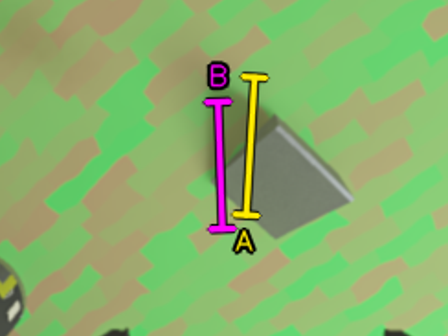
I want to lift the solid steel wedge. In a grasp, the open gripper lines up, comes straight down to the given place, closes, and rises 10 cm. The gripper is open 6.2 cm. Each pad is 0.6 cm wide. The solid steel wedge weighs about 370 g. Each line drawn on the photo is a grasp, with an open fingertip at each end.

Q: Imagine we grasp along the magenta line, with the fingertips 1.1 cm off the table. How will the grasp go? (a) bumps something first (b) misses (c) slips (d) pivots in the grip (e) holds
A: c
